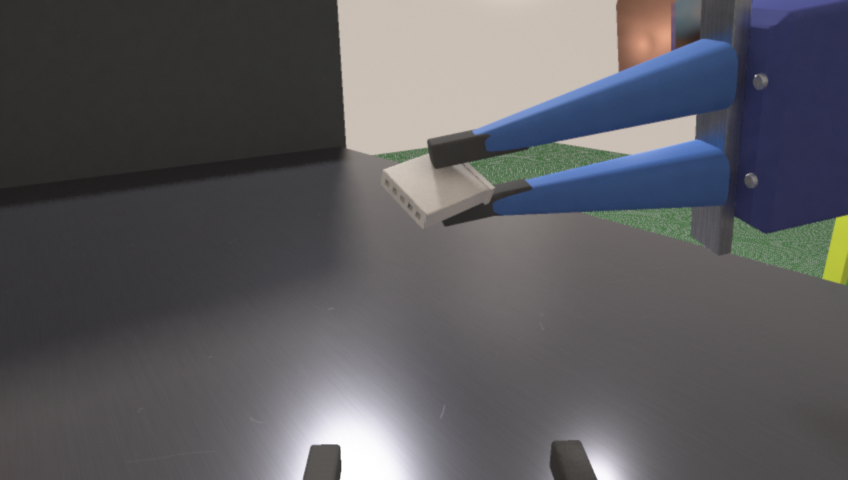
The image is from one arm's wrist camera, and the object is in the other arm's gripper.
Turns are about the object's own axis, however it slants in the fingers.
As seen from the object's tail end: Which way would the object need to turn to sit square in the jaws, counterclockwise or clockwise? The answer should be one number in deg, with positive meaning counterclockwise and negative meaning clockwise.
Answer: -29

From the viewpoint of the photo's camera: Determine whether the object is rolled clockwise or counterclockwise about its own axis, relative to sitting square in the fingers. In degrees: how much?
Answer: clockwise, 29°

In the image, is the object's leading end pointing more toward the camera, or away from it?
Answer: toward
